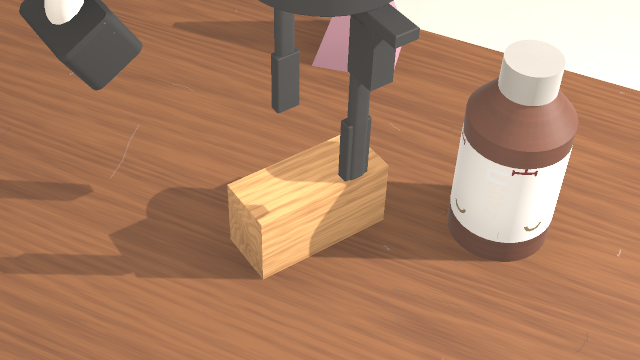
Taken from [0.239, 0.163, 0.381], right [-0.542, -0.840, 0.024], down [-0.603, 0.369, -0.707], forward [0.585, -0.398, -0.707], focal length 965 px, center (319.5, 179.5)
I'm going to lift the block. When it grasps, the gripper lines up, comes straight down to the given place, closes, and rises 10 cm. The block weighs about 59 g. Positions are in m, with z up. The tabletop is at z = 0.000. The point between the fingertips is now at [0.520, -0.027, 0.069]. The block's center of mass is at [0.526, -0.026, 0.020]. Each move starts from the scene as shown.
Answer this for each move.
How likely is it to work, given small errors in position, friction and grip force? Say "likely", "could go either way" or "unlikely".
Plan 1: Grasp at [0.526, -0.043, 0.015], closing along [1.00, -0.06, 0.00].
likely
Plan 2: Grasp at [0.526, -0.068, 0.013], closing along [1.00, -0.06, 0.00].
could go either way
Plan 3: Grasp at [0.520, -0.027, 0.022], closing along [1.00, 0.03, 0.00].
likely
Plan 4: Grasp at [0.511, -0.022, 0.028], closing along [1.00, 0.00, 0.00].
unlikely
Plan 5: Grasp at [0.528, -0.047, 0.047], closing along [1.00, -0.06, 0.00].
unlikely
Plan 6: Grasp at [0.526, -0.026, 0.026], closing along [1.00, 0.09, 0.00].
likely
